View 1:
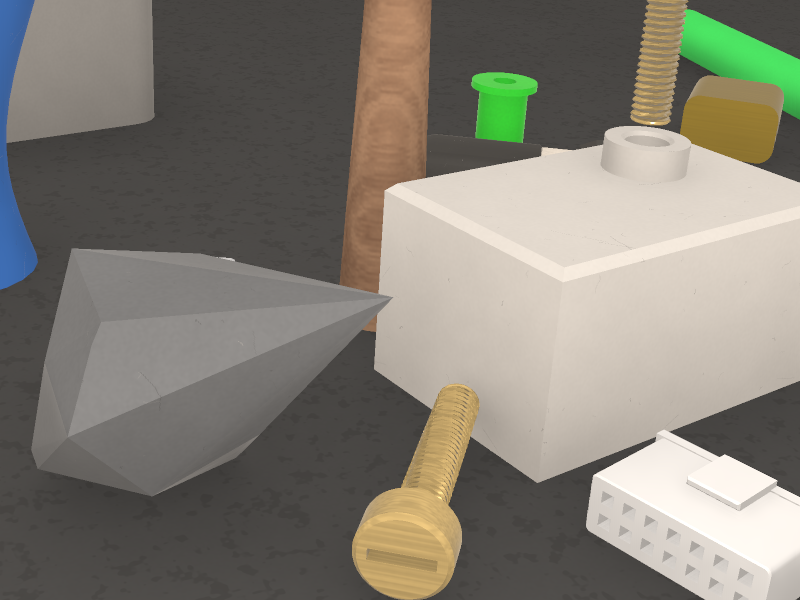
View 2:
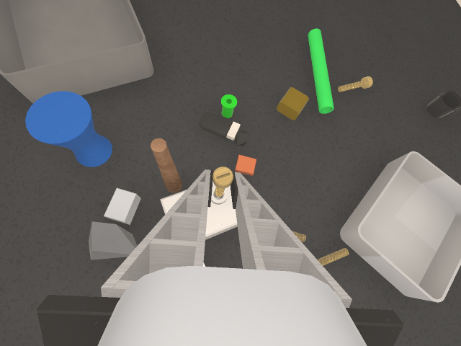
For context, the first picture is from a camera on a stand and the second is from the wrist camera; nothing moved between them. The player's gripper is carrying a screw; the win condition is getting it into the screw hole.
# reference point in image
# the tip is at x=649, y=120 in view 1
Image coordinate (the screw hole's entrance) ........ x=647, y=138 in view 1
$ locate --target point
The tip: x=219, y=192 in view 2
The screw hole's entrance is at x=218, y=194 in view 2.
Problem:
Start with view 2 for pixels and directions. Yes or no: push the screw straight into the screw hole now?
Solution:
Yes. It's lined up and straight, so guide it straight in.
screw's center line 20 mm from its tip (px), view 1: x=664, y=18
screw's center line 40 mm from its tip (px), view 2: x=222, y=179
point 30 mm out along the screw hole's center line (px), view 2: x=221, y=185
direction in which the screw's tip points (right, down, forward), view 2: [-0.11, 0.33, 0.94]
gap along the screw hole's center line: 3.6 mm
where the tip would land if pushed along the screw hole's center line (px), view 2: x=218, y=193
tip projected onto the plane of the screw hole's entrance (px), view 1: x=647, y=137
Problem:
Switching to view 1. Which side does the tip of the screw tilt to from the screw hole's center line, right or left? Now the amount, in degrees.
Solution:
right, 0.2°
